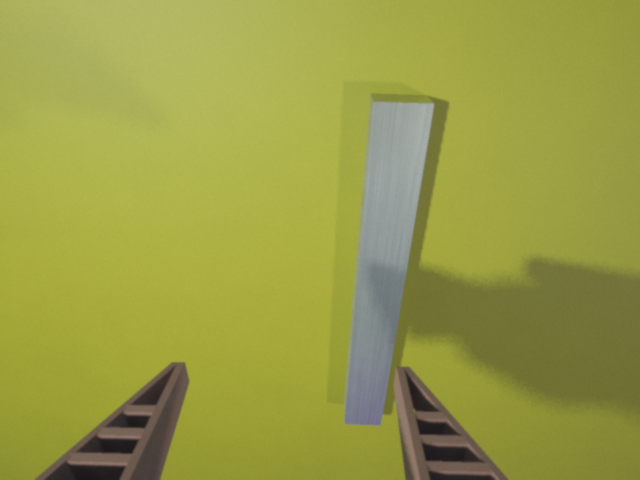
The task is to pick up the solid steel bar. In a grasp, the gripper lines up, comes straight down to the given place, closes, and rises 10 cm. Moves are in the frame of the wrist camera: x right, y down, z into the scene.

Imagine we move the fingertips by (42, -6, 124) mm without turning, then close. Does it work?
Yes

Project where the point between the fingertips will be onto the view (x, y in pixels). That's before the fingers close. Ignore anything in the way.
(378, 295)

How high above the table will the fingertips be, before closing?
8 mm
